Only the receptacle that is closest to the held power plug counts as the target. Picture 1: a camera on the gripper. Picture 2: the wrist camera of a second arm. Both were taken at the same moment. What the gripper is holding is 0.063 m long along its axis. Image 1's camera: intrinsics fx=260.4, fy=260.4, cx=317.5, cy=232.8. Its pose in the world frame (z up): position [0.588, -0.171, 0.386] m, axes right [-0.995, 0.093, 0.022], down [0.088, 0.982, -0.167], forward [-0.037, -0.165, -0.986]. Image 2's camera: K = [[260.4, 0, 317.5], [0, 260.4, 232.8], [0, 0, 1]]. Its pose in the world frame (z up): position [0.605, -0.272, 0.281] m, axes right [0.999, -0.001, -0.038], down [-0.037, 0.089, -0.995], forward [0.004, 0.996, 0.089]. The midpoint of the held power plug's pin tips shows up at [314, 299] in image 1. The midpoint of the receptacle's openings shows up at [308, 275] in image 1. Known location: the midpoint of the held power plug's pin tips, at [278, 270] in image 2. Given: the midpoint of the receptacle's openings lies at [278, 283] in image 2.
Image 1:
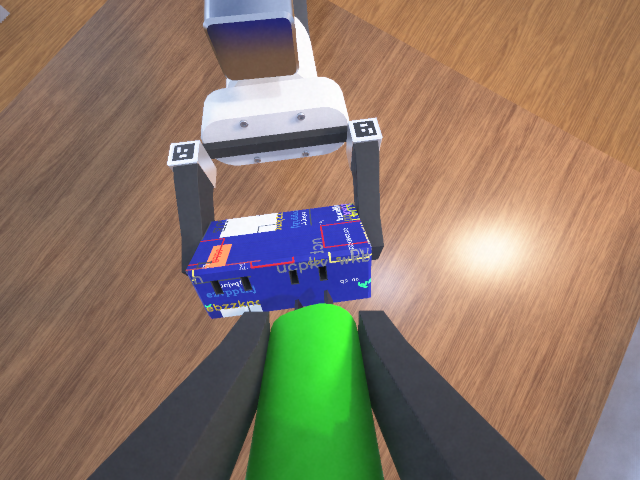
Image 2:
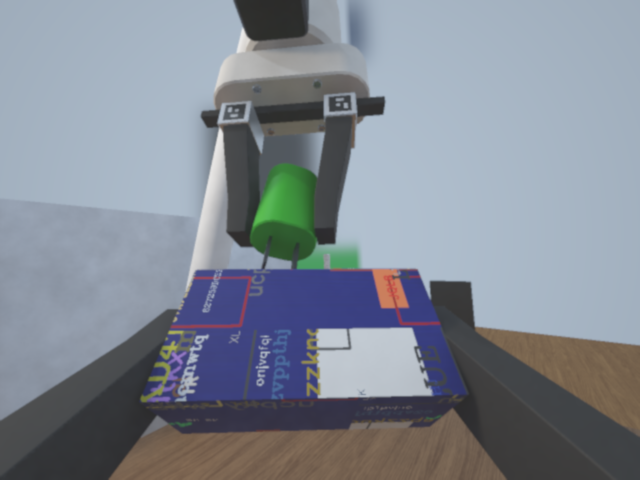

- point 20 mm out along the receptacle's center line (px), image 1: [311, 312]
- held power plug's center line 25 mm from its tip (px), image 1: [314, 354]
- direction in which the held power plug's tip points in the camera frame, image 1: [-0.02, -0.50, 0.86]
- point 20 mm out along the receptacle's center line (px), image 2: [282, 246]
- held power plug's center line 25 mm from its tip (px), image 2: [285, 228]
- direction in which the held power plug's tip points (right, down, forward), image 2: [-0.03, 0.71, -0.70]
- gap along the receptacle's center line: 10.0 mm
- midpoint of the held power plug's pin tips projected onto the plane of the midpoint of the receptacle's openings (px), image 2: [276, 290]
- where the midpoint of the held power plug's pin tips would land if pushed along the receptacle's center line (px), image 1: [312, 282]
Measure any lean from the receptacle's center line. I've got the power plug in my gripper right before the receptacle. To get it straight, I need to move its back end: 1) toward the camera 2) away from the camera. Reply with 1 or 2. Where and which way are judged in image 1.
2
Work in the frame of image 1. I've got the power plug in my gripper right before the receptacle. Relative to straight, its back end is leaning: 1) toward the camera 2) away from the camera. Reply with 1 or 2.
1
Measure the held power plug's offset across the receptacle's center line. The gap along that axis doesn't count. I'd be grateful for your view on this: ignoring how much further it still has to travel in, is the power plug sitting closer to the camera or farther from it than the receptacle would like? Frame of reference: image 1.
farther
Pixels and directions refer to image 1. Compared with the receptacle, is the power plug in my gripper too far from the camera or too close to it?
It's too far from the camera.
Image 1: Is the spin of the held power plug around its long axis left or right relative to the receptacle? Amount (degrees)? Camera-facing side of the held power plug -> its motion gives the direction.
17° left
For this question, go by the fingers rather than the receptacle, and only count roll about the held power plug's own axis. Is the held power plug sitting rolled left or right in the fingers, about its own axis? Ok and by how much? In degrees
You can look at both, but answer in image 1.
23° left
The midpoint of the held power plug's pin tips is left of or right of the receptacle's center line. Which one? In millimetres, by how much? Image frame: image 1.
1.5 mm right
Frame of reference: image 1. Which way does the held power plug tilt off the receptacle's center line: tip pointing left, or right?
right
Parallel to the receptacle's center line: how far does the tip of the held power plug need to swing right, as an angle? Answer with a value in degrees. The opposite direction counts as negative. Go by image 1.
-3
